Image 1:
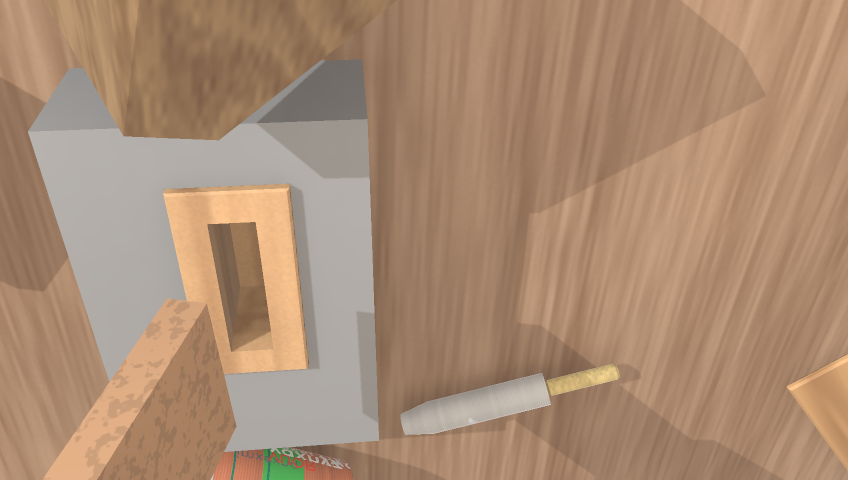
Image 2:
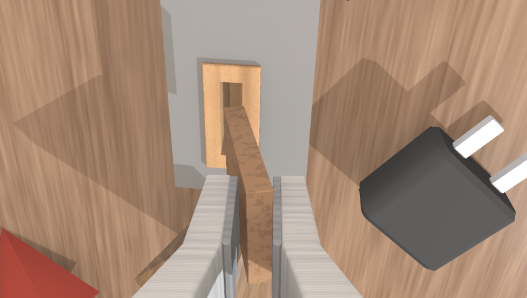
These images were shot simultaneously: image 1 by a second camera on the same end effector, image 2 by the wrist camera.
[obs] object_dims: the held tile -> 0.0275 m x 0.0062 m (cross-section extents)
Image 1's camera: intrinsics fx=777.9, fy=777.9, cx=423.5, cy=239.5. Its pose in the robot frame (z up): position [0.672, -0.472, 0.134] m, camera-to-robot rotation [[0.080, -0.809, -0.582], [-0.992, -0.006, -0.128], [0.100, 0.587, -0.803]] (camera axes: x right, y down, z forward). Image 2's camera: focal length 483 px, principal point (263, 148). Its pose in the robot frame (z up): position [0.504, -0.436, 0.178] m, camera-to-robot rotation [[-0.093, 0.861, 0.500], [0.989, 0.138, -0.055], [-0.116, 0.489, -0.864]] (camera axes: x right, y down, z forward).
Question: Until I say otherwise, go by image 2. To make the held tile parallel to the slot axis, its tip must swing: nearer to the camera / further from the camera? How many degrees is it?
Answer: 7 degrees nearer

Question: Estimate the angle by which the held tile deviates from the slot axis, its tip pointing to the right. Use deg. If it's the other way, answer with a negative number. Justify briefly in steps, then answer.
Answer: Tip at (235, 145)
30 mm back along its center line: (248, 197)
If it were straight, that would be at (216, 199)
The difference has a component of 29.6 px to the right
At about 3.7 px/mm, that's 29.6 / 3.7 = 8.0 mm
Its back end leans asin(8.0 / 30) = 15° that way, so its tip points to the left
So: -15

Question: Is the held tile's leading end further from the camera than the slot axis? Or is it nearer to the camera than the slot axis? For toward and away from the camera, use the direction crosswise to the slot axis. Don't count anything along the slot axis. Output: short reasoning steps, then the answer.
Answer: Image 2: tip at (235, 145), slot at (231, 120)
Image 1: tip at (204, 365), slot at (242, 290)
Let g be the gap along the axis, d the offset away from image 2's camera, and s the offset to the right in image 2
s ≈ 4.1 mm
In image 2 it looks 7.0 mm out along the axis: 0.47 g + 0.88 d - 0.02 s = 7.0
In image 1 it looks 12.3 mm out along the axis: 0.64 g - 0.76 d - 0.07 s = 12.3
Solving: g = 17.9 mm, d = -1.5 mm
So: nearer
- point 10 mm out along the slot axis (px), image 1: (237, 329)
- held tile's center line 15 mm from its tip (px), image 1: (161, 441)
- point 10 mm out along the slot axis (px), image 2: (226, 133)
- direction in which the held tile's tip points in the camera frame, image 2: [-0.17, -0.47, 0.86]
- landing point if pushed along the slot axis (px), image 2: (243, 121)
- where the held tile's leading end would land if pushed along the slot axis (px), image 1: (217, 292)
